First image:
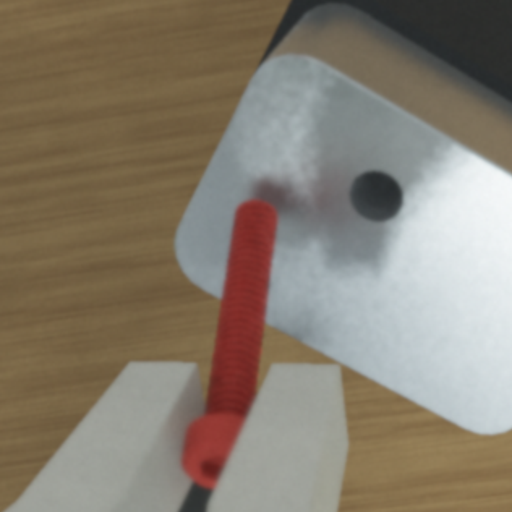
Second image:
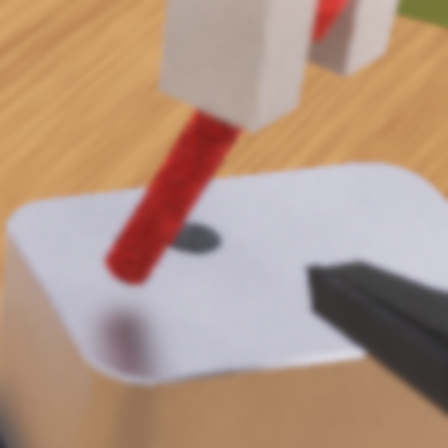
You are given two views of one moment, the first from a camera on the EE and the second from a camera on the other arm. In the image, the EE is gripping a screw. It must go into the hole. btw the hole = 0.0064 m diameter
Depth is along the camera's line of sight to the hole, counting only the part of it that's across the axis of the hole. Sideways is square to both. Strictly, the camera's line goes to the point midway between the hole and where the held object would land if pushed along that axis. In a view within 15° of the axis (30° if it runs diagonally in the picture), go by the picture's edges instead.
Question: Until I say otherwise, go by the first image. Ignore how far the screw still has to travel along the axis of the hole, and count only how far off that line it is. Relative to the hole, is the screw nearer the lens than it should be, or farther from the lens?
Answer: Farther
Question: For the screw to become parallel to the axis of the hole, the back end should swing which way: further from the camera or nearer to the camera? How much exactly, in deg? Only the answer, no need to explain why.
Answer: 15° nearer
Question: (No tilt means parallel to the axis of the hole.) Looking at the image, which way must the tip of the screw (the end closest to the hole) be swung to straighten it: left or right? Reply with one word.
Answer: right
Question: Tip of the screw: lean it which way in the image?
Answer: Right
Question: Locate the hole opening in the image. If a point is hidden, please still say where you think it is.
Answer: (376, 196)
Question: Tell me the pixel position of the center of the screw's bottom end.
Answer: (256, 214)
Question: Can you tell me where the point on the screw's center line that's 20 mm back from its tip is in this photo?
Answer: (239, 339)
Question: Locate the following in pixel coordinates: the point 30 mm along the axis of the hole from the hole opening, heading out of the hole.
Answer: (328, 305)
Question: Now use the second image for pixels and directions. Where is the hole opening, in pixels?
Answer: (191, 237)
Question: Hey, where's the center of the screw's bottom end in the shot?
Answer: (125, 269)
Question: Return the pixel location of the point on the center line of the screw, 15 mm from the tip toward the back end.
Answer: (192, 162)
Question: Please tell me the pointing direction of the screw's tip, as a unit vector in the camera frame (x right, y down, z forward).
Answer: [-0.31, 0.71, 0.63]
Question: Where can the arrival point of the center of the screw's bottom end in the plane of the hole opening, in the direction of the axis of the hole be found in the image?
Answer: (122, 294)
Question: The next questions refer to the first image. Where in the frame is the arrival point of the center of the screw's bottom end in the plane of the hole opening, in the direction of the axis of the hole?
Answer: (262, 205)
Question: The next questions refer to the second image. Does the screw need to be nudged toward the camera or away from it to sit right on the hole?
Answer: Away from it
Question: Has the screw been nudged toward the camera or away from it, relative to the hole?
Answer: Toward it
